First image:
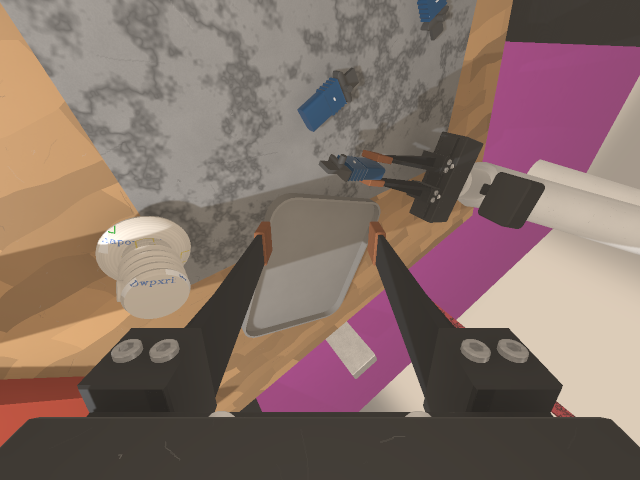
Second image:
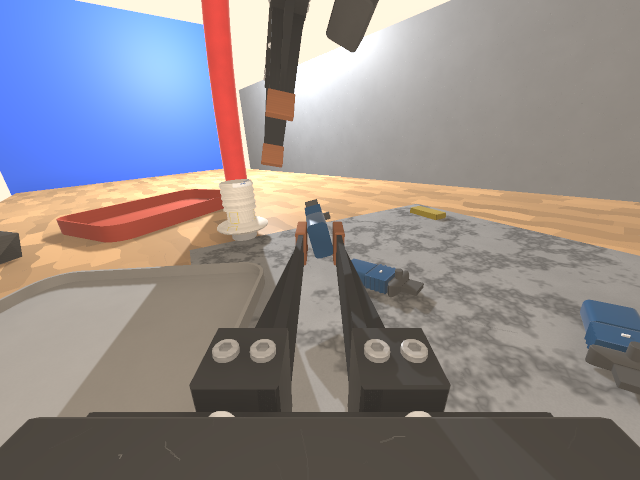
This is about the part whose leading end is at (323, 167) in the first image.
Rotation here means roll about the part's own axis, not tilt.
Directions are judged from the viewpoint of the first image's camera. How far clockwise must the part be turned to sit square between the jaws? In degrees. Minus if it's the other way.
-15
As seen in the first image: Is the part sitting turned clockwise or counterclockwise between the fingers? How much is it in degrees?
clockwise, 15°
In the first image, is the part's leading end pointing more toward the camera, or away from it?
toward
